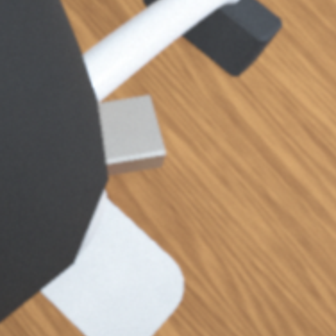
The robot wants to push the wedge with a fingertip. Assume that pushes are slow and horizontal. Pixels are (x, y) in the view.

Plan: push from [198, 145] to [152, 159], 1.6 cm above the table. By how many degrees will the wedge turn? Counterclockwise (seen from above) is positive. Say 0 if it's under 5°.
-17
